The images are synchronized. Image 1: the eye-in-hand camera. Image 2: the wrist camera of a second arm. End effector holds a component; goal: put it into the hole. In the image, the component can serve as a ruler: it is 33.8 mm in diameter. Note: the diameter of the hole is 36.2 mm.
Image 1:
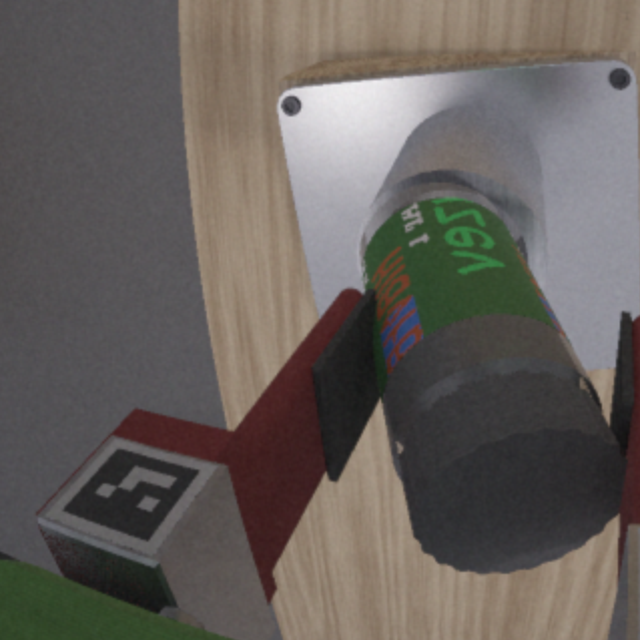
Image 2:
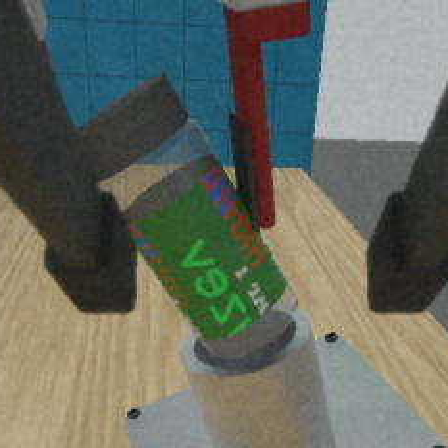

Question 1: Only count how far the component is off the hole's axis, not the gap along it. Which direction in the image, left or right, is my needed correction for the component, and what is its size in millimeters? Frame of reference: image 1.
Right, 4.9 mm
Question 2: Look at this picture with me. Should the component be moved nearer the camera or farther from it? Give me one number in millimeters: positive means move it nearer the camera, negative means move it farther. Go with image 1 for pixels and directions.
-5.2 mm
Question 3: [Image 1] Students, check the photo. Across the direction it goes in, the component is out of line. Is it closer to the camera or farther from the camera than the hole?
Closer
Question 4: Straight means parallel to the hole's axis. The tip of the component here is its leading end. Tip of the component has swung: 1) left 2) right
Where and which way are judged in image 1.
1
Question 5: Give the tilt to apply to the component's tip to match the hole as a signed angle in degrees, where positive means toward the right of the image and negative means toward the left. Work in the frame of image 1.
+16°
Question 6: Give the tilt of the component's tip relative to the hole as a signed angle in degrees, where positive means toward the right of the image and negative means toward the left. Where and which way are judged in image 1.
-16°
